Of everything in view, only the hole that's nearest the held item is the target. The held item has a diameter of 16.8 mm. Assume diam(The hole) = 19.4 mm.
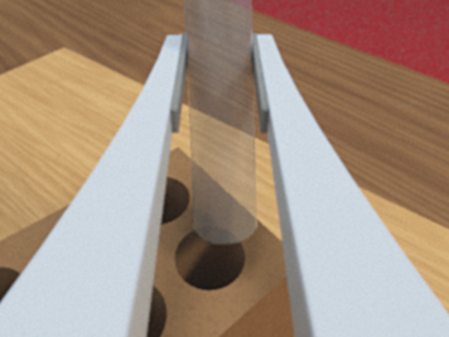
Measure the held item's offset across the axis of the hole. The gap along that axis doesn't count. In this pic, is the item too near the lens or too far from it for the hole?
Too far
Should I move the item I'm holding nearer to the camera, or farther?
I should move it nearer.
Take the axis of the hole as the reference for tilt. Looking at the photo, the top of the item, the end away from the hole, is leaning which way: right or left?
left
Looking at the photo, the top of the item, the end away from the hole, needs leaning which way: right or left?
right
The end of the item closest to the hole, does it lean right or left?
It leans right.
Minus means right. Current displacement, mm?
-4.3 mm
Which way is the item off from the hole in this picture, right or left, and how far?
Right, 4.3 mm
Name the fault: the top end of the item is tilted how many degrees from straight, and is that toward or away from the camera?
18 degrees away from the camera
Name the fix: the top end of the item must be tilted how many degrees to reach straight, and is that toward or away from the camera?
18 degrees toward the camera
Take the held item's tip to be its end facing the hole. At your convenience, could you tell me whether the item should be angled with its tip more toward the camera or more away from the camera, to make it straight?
Away
